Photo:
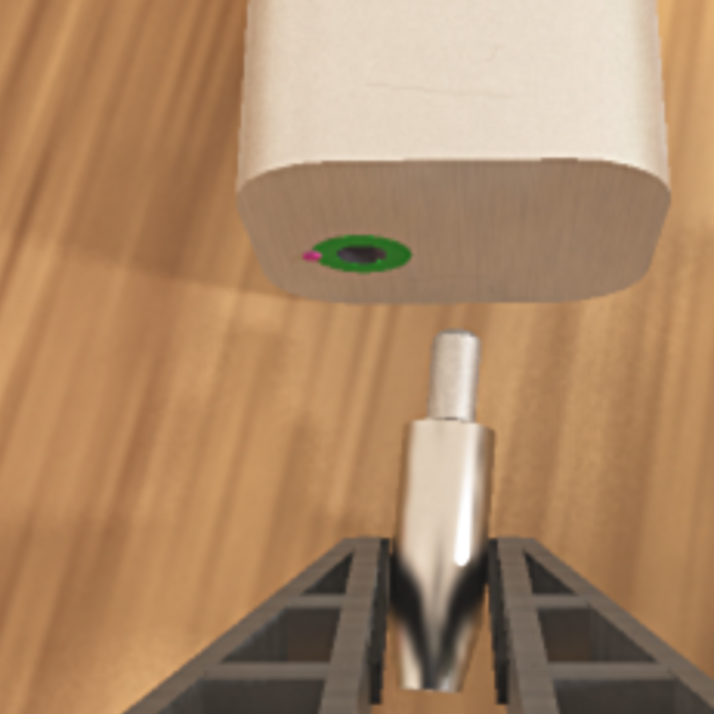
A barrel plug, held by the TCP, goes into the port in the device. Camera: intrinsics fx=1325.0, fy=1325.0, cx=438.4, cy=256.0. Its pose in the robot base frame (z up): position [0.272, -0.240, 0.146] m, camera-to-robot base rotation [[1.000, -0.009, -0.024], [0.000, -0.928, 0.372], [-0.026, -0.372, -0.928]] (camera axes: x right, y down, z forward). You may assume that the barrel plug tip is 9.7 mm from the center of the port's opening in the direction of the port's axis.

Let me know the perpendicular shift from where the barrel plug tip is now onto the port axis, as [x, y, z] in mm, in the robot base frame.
[-11.0, 0.0, 0.2]
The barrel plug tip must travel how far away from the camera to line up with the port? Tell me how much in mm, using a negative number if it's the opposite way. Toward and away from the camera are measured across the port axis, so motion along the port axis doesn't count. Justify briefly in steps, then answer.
Leading end at x=457, y=334, port at x=361, y=254
Gap along the axis ≈ 9.7 mm
Pushed straight in, it lands at x=457, y=253
Its miss has a component of 1.2 px toward the camera
Scale that way ≈ 3.25 px/mm
Offset = 1.2 / 3.25 = 0.4 mm
=> 0.4
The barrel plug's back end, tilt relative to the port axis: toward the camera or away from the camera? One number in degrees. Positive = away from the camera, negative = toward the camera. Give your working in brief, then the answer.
If it were straight, the barrel plug would be seen about 72° from end-on
It's seen about 73° from end-on
Its back end leans 73 - 72 = 1° away from the camera, so its leading end points toward the camera
=> 1
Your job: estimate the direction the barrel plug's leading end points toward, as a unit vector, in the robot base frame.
[0.08, 1.00, 0.03]
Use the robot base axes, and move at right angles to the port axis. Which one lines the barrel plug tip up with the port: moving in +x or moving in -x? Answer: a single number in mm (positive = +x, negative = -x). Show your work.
Move right ≈ -11.0 mm, along [1.00, 0.00, -0.05]
Move away from the camera ≈ 0.4 mm, along [-0.05, 0.00, -1.00]
x: -11.0 × 1.0 + 0.4 × -0.05 = -11.0 mm
=> -11.0
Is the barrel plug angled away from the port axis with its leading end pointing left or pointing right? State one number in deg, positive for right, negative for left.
5
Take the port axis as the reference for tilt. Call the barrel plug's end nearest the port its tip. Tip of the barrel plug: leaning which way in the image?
Right
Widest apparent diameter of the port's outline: 51 px
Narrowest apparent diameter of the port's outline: 19 px
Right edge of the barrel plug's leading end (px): x=474, y=335
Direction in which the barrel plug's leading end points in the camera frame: [0.08, -0.94, 0.34]
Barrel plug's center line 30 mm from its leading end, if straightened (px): x=458, y=608
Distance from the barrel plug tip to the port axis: 11.0 mm
